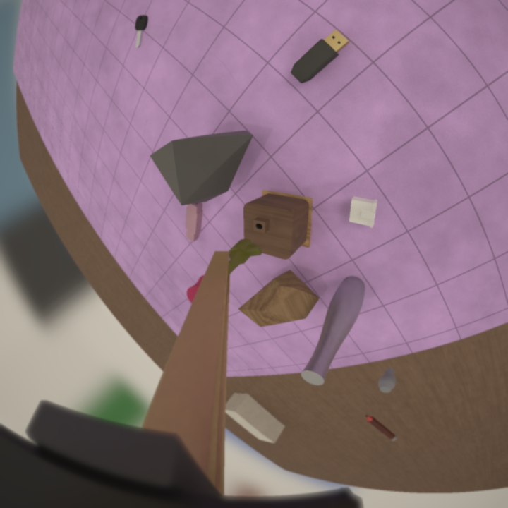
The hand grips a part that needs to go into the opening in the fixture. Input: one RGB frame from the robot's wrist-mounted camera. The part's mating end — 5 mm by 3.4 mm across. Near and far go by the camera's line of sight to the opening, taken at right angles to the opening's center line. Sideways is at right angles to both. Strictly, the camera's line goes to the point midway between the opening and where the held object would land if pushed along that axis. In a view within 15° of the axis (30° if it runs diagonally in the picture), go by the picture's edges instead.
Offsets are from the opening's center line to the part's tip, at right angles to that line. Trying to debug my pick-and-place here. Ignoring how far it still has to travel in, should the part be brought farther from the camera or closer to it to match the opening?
Farther
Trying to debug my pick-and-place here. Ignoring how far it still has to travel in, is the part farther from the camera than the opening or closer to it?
Closer
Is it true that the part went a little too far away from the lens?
No
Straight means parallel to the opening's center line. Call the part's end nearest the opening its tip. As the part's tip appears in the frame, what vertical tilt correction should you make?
Tip tilted down
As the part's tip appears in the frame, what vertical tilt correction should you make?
Tip tilted down
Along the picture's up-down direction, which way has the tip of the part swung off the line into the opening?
Upward
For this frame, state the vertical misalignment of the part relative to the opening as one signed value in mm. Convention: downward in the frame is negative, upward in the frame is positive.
-6 mm
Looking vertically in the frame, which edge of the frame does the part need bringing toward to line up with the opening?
The top edge
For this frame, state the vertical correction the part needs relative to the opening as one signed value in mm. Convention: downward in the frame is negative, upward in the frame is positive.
+6 mm
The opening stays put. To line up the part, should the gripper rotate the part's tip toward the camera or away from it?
Rotate the tip 8° toward the camera.
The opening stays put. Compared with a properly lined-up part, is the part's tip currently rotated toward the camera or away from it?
The tip is rotated 8° away from the camera.
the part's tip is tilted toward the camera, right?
no
